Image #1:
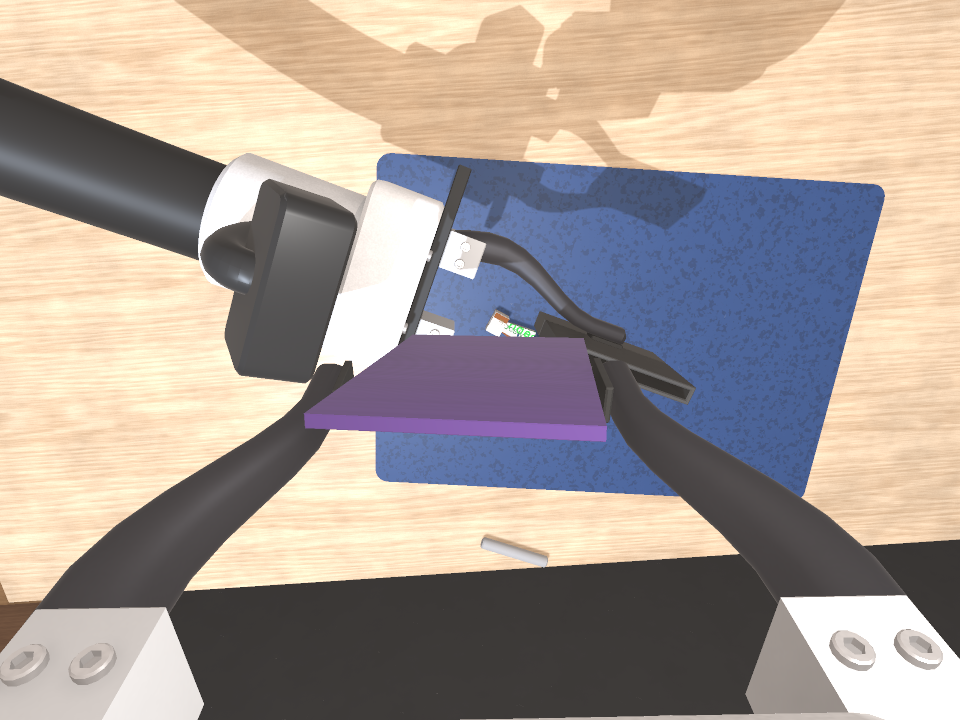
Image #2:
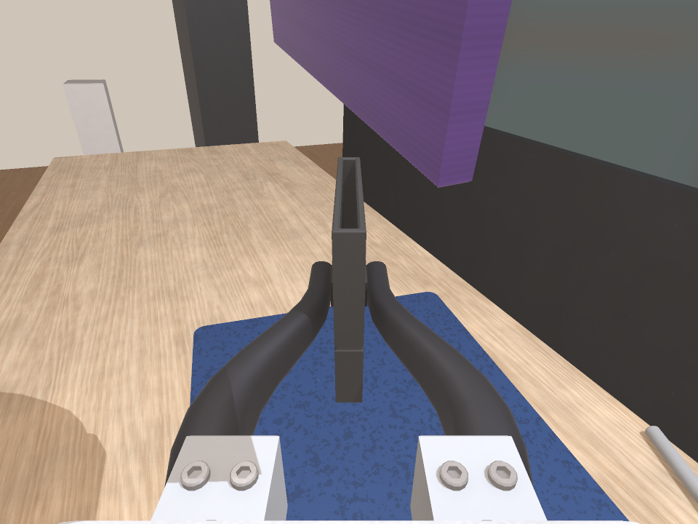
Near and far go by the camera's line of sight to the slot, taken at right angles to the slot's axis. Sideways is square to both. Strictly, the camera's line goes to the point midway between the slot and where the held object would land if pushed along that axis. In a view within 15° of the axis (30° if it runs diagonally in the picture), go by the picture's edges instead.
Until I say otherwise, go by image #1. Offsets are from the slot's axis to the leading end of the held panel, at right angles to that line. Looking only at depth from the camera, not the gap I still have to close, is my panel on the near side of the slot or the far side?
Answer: It's on the near side.

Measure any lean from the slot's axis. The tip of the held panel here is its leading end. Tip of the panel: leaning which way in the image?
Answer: Right

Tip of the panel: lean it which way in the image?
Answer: Left

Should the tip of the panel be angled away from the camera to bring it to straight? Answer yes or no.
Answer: no

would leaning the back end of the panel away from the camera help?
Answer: yes

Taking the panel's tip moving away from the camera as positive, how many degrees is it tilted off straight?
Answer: 6.9°

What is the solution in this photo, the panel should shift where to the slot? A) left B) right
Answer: B

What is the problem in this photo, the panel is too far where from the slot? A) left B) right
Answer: A

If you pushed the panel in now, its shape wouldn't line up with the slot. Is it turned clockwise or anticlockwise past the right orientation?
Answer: It's turned anticlockwise past it.

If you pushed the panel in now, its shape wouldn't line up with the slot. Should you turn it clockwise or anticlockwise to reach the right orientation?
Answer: Turn it clockwise.

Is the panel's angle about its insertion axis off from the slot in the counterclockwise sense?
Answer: Yes.
